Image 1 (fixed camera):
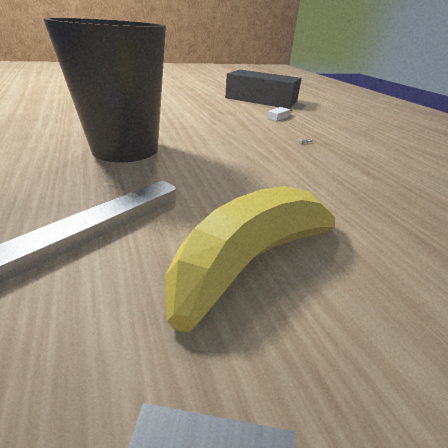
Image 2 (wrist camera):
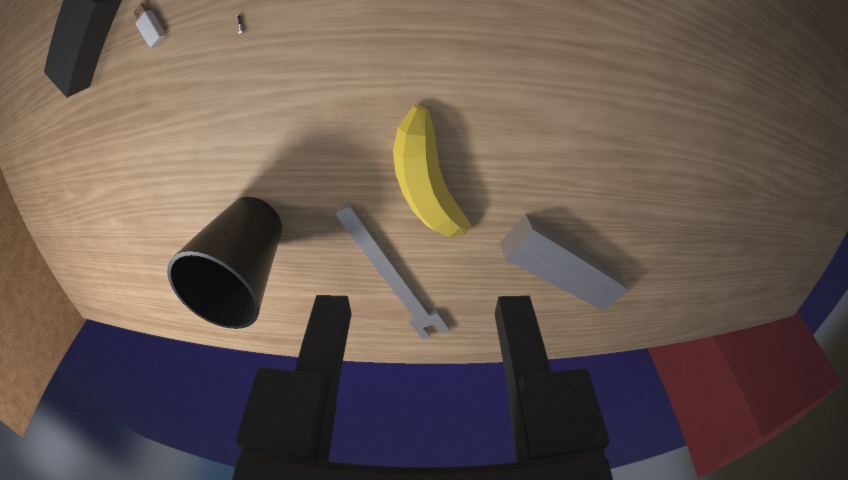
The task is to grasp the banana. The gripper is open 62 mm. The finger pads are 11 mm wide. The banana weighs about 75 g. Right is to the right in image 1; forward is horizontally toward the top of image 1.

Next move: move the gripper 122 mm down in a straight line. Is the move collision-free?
Yes
